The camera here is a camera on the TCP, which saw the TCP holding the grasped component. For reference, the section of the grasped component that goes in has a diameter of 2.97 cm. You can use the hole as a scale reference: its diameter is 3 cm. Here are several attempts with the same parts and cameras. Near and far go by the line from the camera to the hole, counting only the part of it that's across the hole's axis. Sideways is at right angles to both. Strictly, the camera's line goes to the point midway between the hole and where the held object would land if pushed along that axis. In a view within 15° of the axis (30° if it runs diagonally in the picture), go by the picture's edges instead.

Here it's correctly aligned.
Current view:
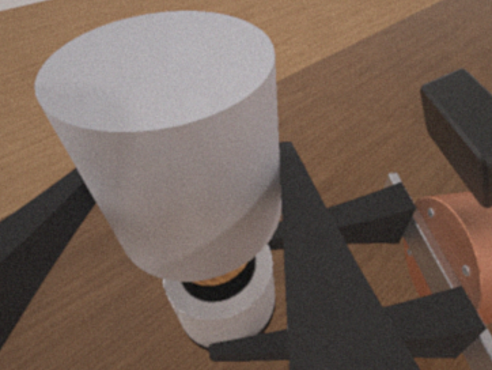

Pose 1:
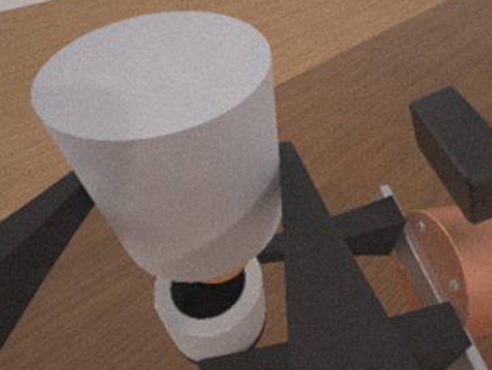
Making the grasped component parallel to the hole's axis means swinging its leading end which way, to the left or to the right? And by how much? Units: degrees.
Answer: Left, 1.8°

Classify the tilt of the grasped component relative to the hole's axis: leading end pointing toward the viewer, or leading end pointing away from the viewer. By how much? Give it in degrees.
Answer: Away, 1.0°

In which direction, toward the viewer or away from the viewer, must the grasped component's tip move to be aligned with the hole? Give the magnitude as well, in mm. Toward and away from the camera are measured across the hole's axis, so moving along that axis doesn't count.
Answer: Toward, 2 mm
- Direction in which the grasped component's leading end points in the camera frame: [0.03, 0.71, 0.71]
